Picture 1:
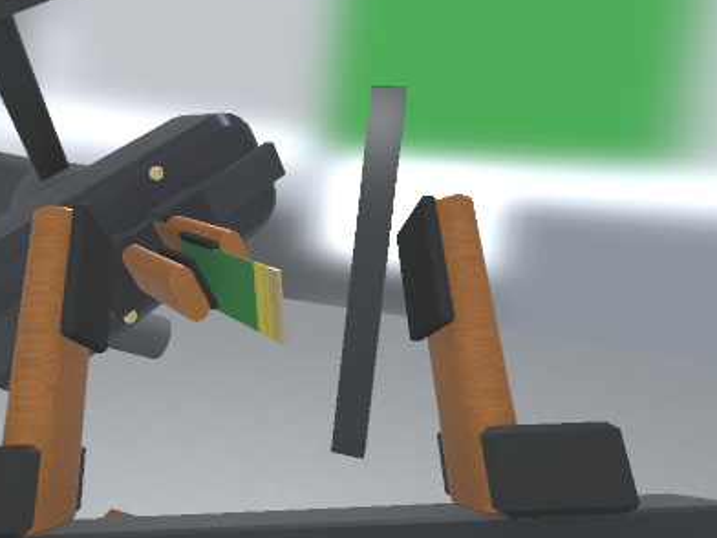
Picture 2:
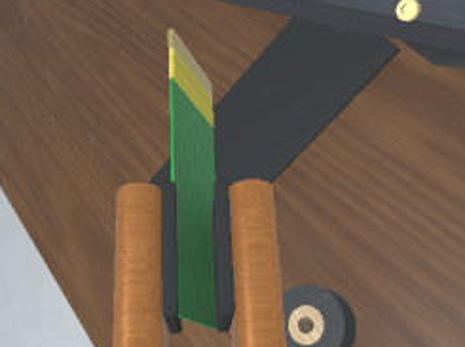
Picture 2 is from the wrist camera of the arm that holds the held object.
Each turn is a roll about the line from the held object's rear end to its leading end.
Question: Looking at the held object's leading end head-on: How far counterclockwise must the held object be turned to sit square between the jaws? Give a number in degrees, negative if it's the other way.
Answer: 23

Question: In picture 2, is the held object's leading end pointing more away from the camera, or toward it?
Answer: away

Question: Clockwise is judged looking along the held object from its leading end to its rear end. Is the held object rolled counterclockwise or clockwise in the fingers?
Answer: clockwise

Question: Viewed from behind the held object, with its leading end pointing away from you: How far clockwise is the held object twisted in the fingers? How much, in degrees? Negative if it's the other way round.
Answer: -23
